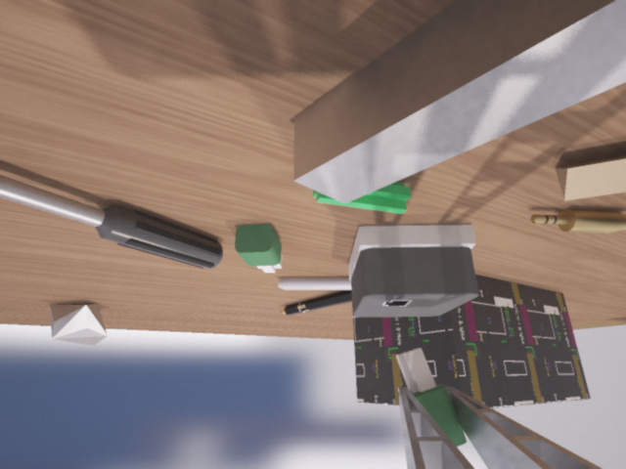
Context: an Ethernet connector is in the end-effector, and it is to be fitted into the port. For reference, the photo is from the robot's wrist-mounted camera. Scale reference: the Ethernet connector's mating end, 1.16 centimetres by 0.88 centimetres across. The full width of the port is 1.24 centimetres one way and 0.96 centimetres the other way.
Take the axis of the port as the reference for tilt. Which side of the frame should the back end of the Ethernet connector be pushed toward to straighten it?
Left
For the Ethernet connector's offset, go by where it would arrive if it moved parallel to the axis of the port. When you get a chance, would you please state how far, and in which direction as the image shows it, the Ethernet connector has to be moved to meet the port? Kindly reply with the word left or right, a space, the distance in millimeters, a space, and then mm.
left 3 mm
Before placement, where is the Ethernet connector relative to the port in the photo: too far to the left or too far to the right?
It's too far to the right.
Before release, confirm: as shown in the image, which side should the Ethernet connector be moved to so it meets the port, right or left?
Left
